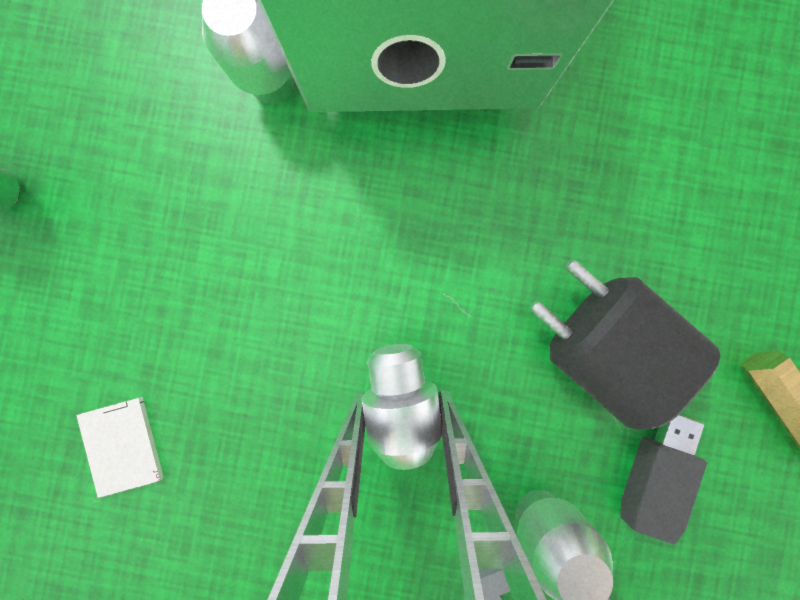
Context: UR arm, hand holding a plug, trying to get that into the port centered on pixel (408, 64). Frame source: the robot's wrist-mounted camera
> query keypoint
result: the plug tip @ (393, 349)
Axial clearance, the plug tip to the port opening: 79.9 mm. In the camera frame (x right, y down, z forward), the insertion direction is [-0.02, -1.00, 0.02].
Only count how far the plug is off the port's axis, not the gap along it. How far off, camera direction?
12.7 mm too far from the camera.
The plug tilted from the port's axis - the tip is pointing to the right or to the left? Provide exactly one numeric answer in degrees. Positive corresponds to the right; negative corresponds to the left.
-7
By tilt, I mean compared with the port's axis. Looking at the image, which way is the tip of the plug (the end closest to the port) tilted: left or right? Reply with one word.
left
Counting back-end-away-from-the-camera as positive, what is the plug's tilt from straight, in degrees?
7 degrees
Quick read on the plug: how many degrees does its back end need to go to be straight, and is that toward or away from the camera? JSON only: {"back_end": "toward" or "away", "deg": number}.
{"back_end": "toward", "deg": 7}
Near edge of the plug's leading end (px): (393, 353)
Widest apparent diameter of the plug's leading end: 38 px
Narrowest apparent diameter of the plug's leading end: 9 px
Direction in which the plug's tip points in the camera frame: [-0.13, -0.99, -0.11]
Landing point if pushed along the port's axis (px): (388, 93)
